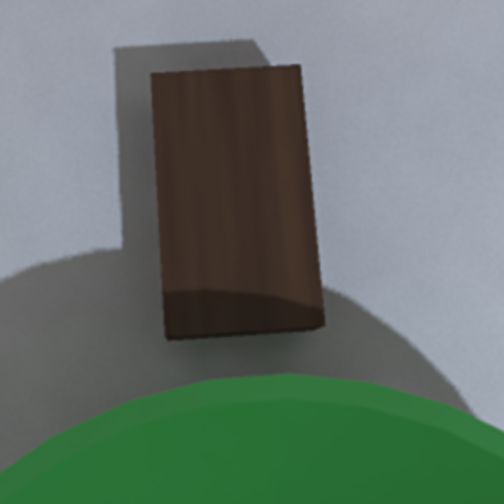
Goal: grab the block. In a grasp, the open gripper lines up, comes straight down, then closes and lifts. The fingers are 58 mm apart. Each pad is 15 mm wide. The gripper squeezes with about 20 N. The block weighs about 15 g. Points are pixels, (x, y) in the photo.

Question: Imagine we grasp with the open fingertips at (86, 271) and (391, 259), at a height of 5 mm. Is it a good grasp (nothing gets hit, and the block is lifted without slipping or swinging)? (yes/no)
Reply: yes
